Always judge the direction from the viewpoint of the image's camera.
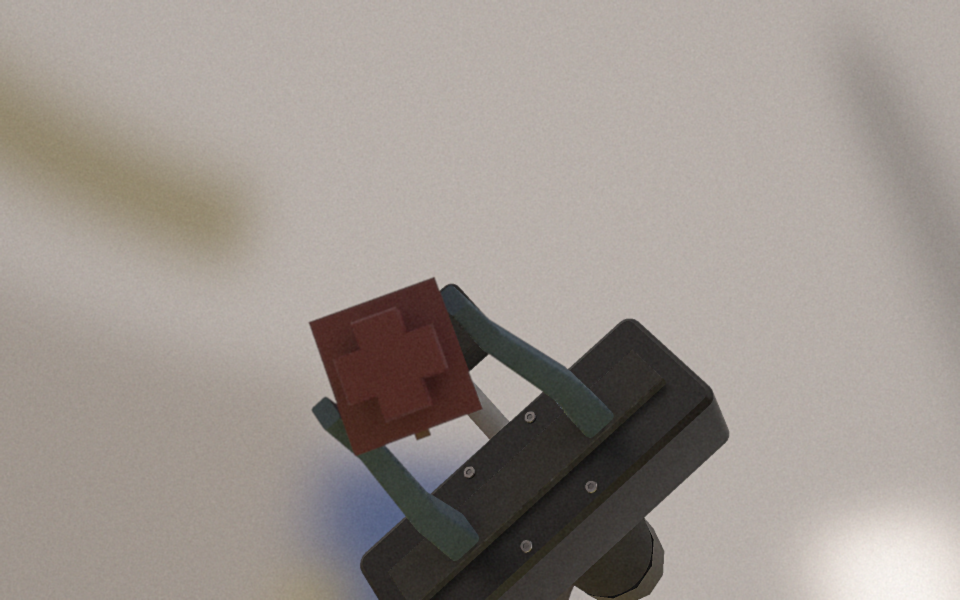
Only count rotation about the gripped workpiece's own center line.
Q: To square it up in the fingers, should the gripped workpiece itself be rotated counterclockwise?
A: yes
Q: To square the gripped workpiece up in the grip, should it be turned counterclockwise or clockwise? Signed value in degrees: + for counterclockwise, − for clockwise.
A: 21.8
